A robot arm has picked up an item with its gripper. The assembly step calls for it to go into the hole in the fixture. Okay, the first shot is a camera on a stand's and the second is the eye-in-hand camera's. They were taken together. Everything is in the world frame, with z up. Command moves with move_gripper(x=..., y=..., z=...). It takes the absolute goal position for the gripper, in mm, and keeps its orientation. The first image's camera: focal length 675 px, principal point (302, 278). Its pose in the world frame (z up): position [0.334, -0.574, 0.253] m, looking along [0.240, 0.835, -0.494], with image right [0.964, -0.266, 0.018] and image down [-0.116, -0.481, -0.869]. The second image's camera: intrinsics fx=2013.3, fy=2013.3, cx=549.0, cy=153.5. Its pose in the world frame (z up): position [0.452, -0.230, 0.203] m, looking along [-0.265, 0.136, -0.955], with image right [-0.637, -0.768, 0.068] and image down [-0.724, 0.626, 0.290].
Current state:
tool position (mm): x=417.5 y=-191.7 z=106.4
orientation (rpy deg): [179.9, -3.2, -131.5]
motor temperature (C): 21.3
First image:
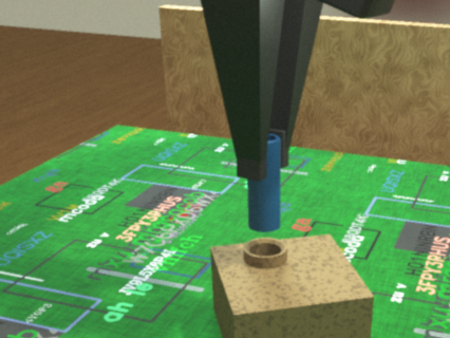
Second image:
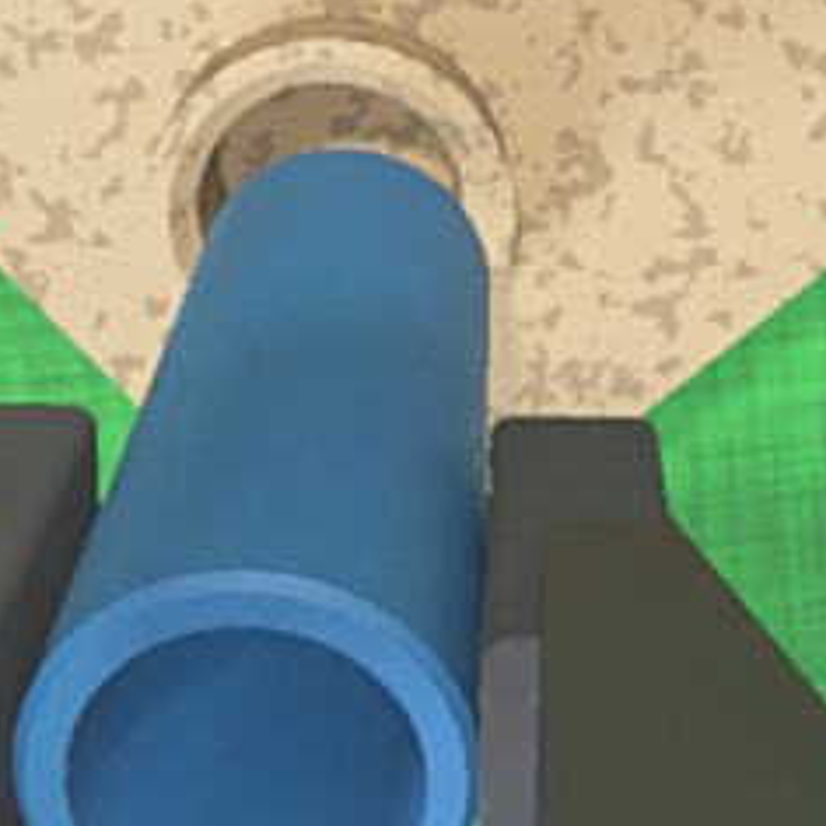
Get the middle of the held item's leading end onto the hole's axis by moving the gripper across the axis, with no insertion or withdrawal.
move_gripper(x=418.2, y=-190.2, z=106.4)
